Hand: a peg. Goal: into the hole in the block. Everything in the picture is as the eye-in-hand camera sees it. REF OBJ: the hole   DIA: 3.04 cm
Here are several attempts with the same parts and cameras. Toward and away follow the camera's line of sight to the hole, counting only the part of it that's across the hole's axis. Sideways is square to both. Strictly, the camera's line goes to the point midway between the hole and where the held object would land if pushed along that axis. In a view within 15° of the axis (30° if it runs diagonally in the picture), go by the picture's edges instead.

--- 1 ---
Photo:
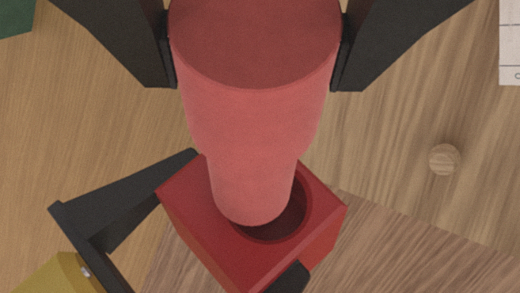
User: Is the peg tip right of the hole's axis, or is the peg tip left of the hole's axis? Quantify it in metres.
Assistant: left, 0.0062 m
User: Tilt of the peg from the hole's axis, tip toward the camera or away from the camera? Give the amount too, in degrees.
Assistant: away, 1°
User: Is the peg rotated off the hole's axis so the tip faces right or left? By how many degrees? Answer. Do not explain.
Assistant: left, 2°
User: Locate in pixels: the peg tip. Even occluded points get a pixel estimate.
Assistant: [251, 188]
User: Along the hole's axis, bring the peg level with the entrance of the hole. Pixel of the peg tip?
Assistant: [251, 189]
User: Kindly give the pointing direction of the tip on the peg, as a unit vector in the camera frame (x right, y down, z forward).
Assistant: [0.00, 0.47, 0.88]

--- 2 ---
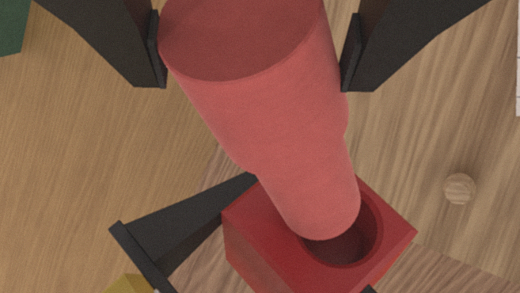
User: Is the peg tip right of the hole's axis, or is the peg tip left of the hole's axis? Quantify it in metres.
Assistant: left, 0.0090 m
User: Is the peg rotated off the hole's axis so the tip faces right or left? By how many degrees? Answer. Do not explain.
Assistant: right, 15°
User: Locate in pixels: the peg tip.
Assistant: [320, 202]
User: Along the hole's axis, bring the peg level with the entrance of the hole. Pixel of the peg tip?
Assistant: [318, 209]
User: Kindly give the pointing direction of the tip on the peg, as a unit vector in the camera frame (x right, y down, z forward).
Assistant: [0.28, 0.52, 0.81]

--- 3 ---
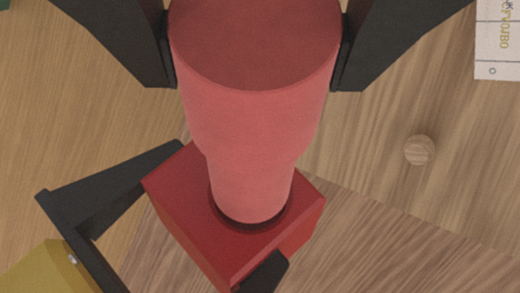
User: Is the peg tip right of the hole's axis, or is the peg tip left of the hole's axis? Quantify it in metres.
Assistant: 0.0000 m
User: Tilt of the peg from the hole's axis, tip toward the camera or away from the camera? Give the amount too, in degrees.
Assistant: 0°
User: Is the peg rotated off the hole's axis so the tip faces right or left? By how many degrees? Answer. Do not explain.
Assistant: 0°
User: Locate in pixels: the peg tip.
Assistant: [250, 186]
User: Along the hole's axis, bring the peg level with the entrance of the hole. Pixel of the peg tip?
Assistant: [250, 191]
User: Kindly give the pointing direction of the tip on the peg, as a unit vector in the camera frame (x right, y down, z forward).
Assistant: [0.00, 0.46, 0.89]
